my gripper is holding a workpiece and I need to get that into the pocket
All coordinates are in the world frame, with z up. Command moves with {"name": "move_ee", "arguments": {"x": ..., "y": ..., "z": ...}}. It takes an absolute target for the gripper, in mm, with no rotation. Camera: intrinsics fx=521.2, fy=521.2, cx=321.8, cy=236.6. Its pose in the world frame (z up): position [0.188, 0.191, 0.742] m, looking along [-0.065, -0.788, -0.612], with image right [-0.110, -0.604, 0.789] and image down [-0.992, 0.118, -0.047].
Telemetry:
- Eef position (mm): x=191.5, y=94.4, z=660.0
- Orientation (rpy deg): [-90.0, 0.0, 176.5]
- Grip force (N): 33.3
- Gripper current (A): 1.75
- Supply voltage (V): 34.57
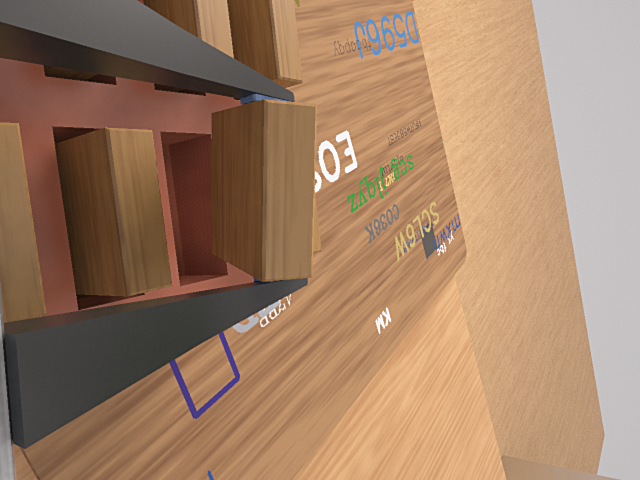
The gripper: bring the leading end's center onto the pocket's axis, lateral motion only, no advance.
{"name": "move_ee", "arguments": {"x": 186.6, "y": 94.4, "z": 660.0}}
